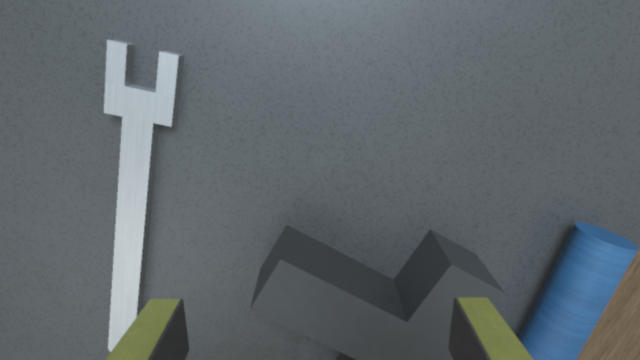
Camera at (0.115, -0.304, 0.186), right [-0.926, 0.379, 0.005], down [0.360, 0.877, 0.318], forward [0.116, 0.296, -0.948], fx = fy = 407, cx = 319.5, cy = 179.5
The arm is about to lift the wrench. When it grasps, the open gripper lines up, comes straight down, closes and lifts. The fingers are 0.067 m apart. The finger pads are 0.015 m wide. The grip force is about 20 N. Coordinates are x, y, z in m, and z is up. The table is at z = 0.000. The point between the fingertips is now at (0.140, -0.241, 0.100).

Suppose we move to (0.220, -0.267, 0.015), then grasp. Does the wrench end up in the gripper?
No

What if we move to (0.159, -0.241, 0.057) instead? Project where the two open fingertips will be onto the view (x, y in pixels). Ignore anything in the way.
(177, 263) and (365, 262)

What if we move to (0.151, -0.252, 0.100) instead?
(129, 305) and (399, 303)
